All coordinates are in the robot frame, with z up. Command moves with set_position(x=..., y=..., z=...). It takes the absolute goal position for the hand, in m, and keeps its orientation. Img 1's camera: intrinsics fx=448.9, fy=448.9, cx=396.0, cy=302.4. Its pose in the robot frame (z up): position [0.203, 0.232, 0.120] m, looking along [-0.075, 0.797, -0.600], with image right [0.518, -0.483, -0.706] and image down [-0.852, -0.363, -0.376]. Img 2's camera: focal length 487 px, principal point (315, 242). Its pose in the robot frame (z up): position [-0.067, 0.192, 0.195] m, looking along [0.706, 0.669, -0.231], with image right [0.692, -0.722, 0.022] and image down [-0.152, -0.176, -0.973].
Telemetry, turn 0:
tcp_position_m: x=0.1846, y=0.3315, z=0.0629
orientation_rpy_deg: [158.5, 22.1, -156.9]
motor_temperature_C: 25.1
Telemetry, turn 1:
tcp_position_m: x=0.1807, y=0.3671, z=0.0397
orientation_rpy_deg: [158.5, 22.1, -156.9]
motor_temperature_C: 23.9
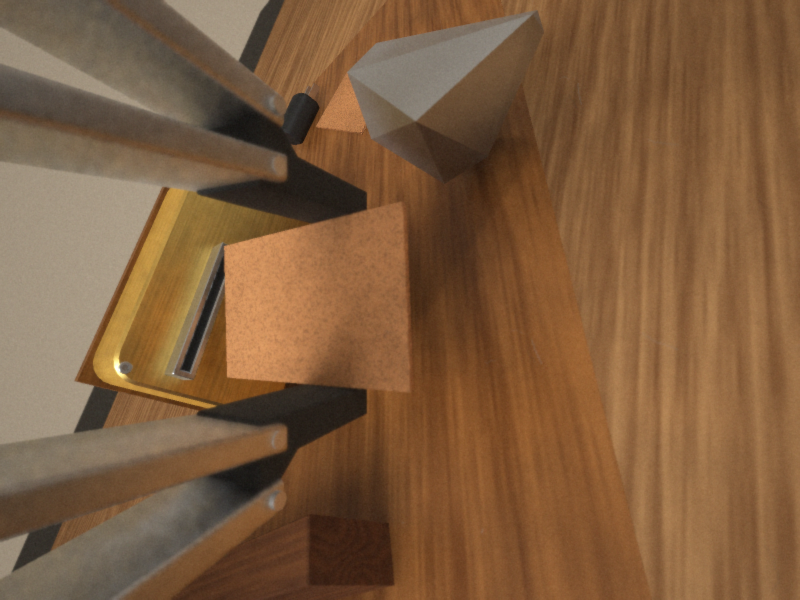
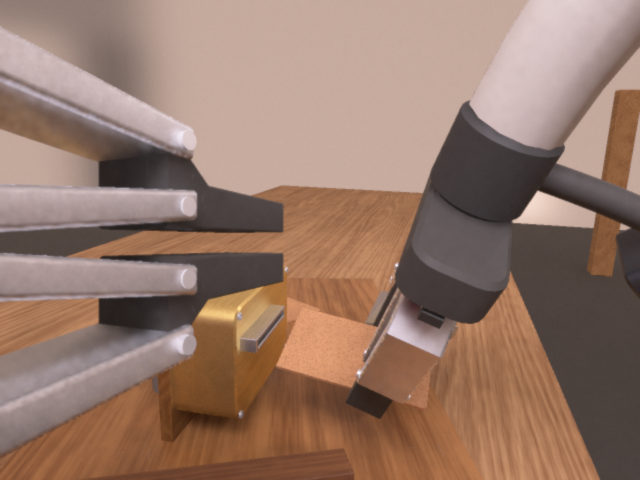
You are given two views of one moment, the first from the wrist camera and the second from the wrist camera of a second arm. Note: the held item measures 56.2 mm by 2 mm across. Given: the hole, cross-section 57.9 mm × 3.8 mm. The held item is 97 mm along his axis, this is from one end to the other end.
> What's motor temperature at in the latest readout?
23.9 C
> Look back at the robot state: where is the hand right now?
x=0.1807, y=0.3671, z=0.0397
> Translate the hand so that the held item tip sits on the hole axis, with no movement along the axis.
set_position(x=0.1823, y=0.3681, z=0.0433)
